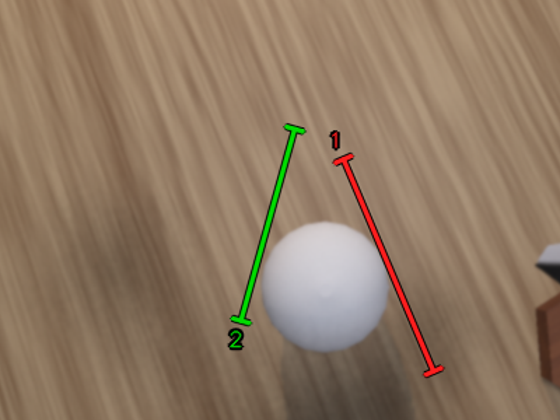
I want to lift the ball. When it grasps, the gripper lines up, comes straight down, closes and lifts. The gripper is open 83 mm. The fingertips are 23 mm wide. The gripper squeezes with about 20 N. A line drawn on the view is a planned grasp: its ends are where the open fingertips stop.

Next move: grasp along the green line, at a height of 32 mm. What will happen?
A finger catches its edge, and pushes it aside.
